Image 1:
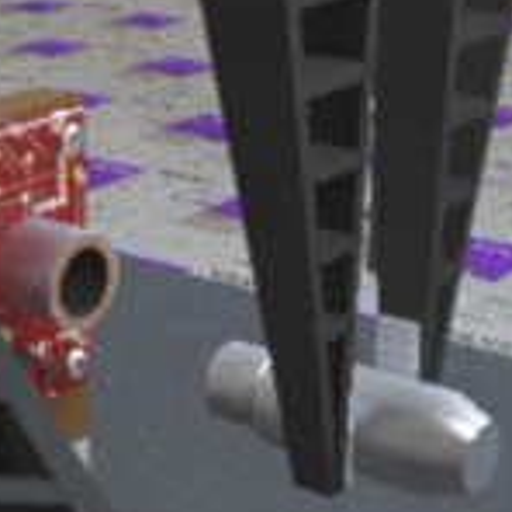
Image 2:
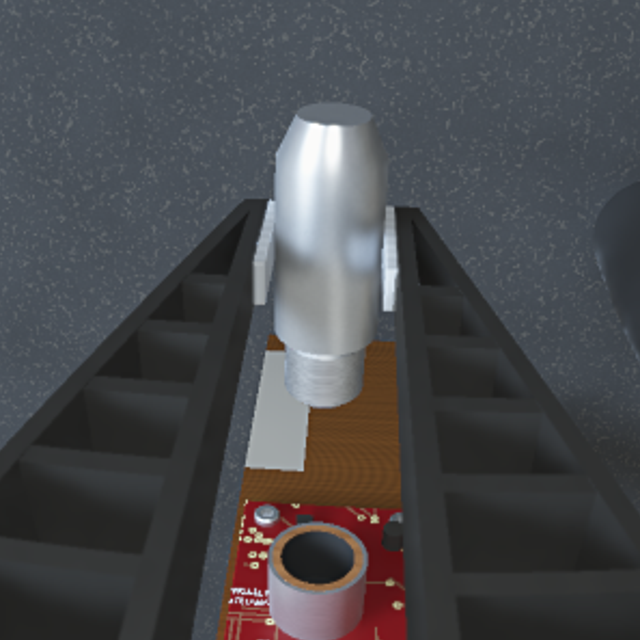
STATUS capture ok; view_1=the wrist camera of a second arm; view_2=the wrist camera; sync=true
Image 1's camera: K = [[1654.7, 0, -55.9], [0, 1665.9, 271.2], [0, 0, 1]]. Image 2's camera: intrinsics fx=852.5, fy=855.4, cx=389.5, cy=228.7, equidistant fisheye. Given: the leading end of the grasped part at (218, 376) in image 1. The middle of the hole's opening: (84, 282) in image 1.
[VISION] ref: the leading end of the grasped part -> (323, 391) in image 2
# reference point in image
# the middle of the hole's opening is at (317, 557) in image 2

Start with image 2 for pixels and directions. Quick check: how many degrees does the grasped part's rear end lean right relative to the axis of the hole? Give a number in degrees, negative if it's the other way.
-1
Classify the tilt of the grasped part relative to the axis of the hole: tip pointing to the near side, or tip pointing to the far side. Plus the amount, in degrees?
Far side, 1°
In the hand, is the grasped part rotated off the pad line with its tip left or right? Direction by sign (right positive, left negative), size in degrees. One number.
0
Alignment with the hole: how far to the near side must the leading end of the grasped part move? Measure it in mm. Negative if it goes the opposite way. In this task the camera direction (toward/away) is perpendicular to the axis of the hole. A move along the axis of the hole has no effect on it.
10.6
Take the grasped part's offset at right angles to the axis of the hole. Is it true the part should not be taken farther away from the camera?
Yes
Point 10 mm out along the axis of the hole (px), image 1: (123, 294)
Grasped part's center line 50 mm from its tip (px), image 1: (471, 453)
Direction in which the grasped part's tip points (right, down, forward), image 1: [-0.69, -0.20, 0.70]
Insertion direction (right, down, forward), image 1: [-0.68, -0.22, 0.70]
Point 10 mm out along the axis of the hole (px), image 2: (319, 521)
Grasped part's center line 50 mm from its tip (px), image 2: (333, 125)
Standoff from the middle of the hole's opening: 32.2 mm
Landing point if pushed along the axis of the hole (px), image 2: (318, 519)
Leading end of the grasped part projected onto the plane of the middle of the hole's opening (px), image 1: (86, 333)
